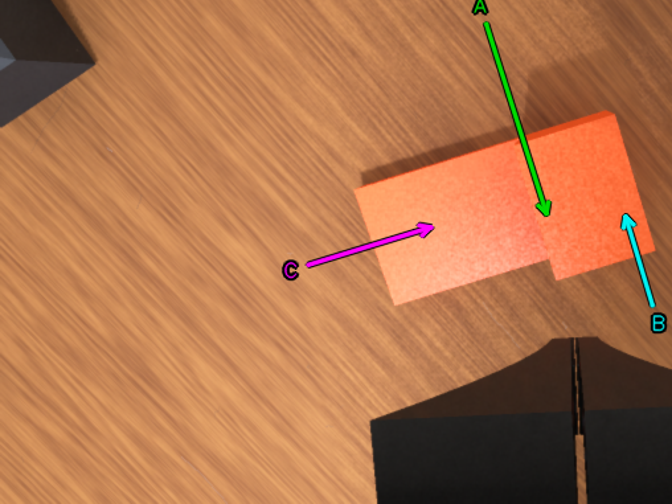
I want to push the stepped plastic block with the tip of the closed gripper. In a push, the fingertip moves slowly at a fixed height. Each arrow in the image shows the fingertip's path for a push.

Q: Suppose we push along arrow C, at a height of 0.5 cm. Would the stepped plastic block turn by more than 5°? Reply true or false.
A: false
